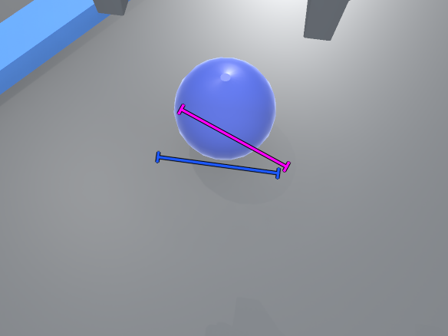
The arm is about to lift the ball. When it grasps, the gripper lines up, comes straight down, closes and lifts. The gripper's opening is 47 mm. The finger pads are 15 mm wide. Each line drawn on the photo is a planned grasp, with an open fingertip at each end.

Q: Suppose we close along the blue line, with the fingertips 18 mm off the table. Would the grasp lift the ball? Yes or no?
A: No
